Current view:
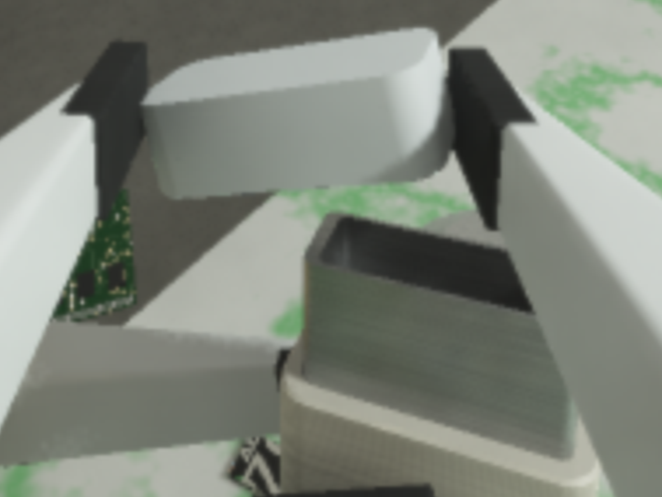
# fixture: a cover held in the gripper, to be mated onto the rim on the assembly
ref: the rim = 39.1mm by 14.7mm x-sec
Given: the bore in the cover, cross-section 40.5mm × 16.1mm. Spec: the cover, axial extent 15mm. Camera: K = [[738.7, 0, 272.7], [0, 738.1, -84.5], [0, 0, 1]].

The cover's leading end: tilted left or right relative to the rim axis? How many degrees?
Right, 15 deg

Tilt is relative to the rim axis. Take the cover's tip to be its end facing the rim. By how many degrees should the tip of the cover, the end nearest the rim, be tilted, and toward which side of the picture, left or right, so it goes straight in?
15° to the left

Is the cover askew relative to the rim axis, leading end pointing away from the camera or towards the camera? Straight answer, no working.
Towards

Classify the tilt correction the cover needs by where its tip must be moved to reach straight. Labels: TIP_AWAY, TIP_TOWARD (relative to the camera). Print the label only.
TIP_AWAY

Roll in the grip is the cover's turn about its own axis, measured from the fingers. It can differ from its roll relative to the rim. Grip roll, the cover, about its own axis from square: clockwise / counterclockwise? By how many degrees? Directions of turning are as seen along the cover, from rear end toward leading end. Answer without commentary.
Clockwise, 19 deg

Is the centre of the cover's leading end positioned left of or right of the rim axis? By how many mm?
Left, 20 mm

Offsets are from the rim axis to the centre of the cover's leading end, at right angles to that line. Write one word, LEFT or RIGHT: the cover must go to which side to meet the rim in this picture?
RIGHT

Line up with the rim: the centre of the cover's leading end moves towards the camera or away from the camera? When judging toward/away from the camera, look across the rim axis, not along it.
Towards

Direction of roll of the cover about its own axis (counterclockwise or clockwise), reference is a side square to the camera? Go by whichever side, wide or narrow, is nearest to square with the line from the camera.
Clockwise

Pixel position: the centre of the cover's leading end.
(307, 158)

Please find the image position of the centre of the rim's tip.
(441, 262)

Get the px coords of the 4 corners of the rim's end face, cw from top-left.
(328, 209), (583, 263), (587, 331), (299, 261)

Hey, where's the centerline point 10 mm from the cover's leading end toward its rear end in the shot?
(291, 97)

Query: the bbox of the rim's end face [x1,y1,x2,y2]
[299, 209, 587, 331]

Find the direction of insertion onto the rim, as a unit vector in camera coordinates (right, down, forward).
[-0.01, 0.98, 0.17]

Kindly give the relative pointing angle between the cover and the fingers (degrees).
95 deg

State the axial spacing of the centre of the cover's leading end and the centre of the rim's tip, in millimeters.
12 mm

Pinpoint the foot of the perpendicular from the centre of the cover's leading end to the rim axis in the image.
(445, 186)

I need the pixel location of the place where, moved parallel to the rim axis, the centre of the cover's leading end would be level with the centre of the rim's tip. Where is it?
(306, 230)

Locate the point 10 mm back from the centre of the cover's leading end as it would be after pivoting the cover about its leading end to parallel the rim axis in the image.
(308, 97)
